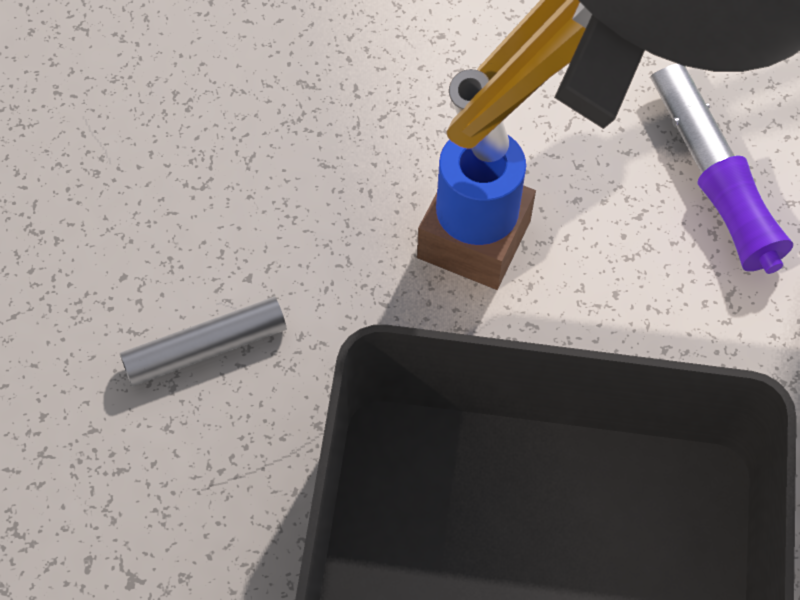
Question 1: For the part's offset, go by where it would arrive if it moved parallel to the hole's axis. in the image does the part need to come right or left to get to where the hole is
left
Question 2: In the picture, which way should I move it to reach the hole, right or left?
left
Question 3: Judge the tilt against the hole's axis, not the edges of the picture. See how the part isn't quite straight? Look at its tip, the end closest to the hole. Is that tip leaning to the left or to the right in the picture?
Right
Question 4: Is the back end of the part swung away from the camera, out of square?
No
